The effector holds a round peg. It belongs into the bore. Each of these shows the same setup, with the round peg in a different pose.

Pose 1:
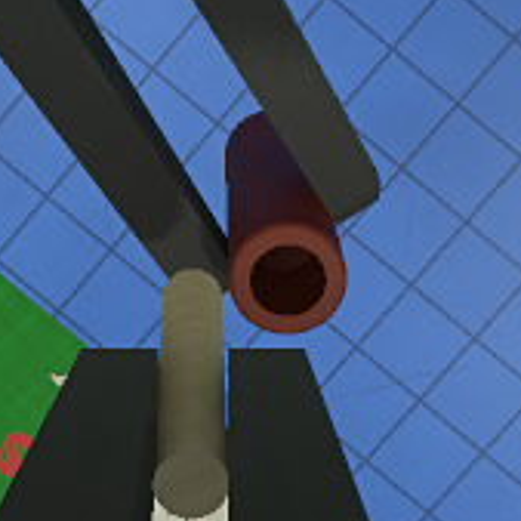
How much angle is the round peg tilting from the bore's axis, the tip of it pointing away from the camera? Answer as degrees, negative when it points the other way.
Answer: -2
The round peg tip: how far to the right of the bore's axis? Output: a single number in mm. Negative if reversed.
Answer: -9.5
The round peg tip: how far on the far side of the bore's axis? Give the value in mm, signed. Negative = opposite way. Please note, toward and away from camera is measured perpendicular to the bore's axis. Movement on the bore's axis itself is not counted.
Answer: -1.1

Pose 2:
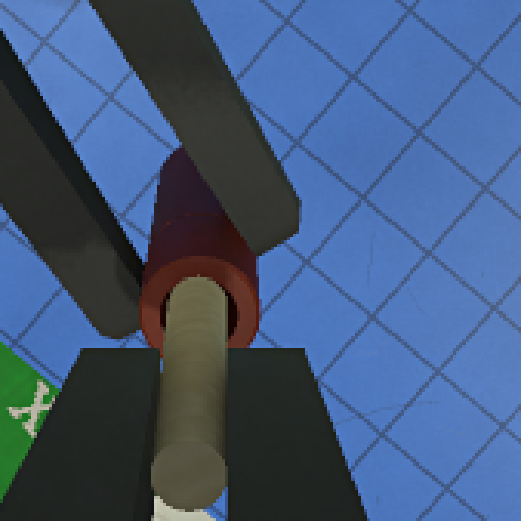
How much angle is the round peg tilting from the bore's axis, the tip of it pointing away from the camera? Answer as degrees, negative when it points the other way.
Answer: 0
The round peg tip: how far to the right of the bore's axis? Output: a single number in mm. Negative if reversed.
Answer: -0.2
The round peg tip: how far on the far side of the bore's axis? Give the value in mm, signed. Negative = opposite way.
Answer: -1.5

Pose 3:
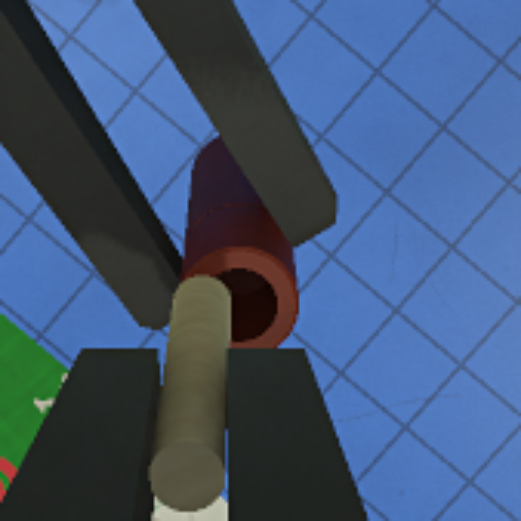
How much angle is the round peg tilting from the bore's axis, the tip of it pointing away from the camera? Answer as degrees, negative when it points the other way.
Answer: 0
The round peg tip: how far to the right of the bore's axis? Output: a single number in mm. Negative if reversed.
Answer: -3.6
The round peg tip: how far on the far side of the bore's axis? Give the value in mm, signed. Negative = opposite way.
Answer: -1.1

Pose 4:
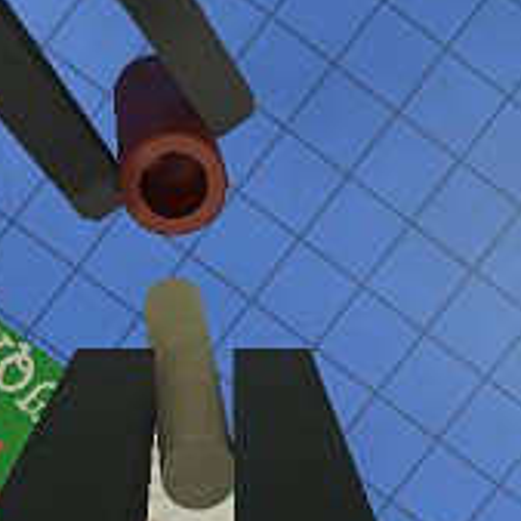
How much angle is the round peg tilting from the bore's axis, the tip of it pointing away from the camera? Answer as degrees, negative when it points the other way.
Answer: 0
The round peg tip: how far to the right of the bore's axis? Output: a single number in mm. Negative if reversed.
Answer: -2.1
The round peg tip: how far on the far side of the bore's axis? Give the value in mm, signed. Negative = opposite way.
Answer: 5.4

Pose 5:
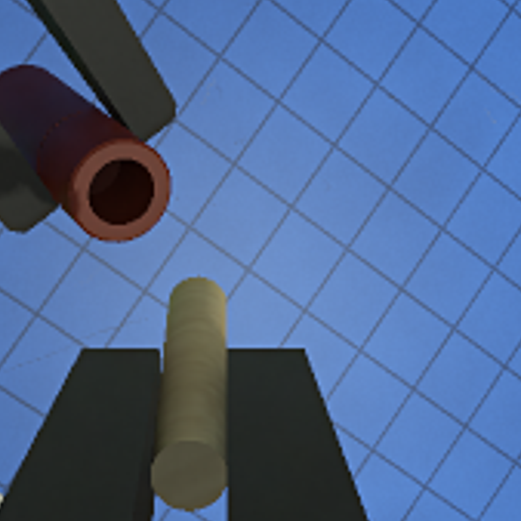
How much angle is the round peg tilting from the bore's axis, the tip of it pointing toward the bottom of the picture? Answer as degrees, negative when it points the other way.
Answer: 0
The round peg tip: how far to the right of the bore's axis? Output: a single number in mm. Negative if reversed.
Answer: 0.0
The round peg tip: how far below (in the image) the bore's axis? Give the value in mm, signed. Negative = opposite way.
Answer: 4.7

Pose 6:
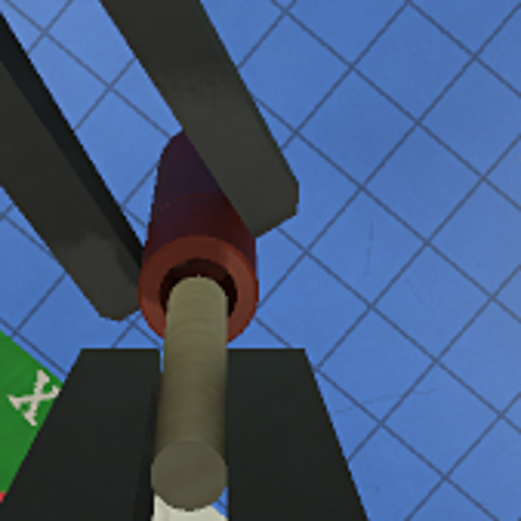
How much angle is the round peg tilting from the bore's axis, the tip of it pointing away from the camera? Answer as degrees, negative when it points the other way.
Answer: 0
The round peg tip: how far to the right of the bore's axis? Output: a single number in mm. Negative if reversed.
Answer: 0.0
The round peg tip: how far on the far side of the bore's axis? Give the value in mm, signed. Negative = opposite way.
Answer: 0.0

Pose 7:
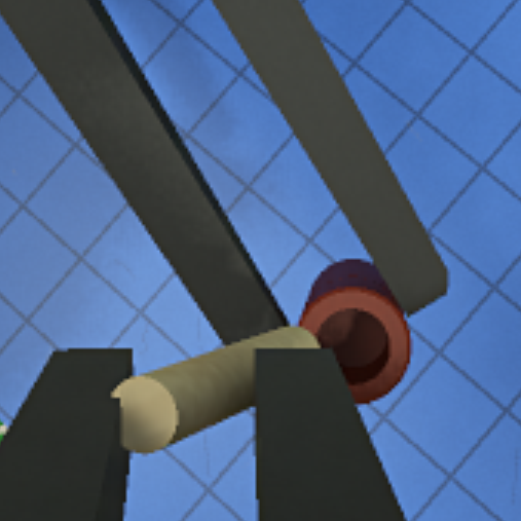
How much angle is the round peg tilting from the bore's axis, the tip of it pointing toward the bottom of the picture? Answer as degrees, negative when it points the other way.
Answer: 0
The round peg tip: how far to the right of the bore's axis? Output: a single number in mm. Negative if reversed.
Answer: -5.6
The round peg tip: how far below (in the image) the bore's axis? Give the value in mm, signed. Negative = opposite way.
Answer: -0.2
